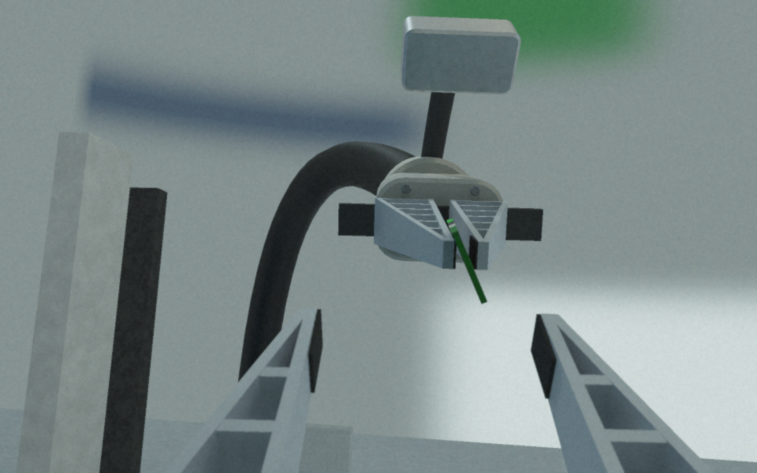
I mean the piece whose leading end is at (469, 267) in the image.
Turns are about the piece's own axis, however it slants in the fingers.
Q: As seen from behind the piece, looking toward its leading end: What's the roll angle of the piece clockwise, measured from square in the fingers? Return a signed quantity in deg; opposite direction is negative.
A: 25
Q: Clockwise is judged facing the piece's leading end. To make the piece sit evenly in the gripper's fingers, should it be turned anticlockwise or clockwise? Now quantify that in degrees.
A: 25° clockwise
